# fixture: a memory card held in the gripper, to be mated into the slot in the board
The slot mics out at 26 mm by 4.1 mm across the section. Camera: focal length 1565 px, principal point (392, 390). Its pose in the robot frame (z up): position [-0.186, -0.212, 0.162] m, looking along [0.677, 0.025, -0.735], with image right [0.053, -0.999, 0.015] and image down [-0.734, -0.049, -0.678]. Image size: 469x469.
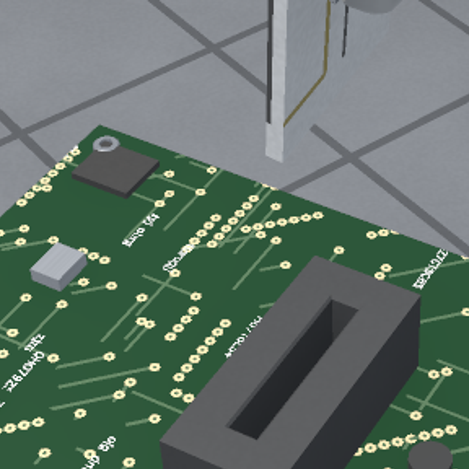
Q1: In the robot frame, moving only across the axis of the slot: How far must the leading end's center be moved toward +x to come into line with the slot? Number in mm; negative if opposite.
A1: -4.8
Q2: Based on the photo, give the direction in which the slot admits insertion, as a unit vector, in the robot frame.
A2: [0.00, 0.00, -1.00]
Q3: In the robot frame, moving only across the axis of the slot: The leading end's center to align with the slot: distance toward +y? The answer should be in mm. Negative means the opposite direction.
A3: 4.5
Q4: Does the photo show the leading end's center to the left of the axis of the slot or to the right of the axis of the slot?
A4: right
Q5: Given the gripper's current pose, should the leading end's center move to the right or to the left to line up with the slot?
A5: left
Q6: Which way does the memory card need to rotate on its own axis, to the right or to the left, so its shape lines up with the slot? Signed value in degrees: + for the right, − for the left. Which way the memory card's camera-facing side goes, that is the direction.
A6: 0
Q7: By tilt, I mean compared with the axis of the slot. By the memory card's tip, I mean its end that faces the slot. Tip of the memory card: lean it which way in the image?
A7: Right
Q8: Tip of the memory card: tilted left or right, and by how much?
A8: Left by 3°
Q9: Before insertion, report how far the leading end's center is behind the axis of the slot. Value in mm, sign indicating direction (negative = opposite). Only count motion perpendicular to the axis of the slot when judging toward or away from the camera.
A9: 4.3
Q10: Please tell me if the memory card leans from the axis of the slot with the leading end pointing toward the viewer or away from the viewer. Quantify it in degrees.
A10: 9° away
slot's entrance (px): (295, 364)
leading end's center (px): (329, 92)
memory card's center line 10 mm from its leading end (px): (333, 25)
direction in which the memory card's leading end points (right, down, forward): [-0.08, 0.55, 0.83]
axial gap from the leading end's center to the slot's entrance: 39.2 mm
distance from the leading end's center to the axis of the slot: 6.6 mm
